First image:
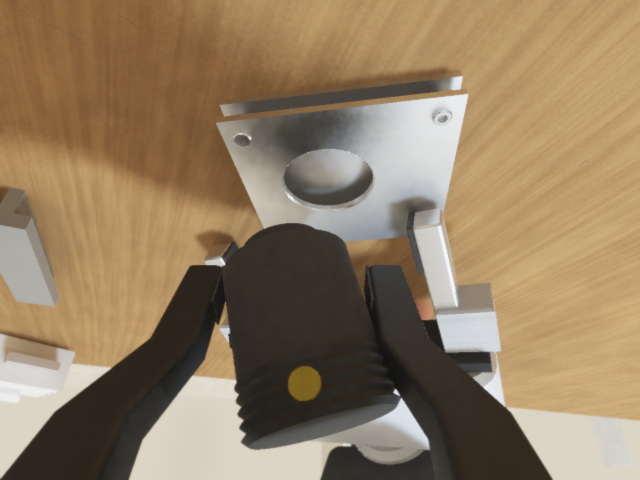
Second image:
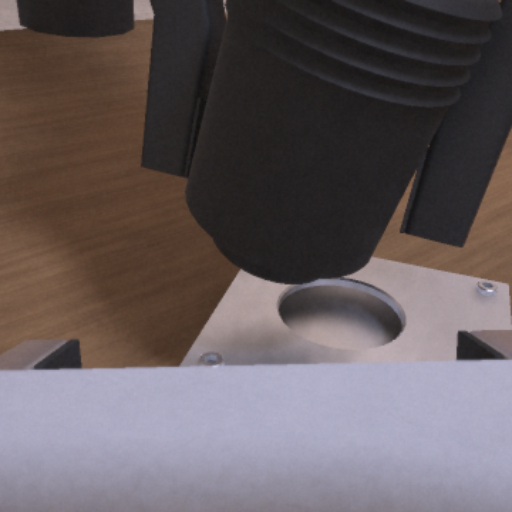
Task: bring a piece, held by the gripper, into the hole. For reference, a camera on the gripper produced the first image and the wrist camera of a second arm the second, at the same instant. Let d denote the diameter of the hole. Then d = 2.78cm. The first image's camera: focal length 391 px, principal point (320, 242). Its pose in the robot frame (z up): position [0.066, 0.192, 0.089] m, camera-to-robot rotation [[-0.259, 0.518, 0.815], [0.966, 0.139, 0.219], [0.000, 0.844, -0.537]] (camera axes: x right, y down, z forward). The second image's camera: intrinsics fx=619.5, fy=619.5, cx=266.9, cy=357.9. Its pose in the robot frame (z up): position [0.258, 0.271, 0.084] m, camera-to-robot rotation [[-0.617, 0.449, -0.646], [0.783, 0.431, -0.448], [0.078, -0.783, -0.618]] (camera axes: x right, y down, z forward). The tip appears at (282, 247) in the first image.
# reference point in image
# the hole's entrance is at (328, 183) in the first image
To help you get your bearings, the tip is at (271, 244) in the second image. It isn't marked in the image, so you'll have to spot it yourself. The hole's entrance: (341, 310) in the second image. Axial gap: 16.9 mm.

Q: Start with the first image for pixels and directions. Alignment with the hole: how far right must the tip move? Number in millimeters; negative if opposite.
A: 13.6
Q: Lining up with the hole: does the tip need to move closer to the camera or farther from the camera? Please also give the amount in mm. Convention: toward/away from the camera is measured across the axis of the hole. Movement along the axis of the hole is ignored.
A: Closer, 10.8 mm
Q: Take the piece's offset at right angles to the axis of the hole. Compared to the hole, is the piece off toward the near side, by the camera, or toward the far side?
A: Toward the far side, 10.8 mm.
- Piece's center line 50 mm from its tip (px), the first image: (322, 418)
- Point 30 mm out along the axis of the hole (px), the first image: (329, 268)
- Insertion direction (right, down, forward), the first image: [0.00, -0.84, 0.54]
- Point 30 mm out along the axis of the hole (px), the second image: (365, 179)
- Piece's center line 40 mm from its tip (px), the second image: (348, 36)
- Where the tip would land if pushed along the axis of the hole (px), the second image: (264, 314)
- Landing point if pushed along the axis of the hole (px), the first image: (284, 203)
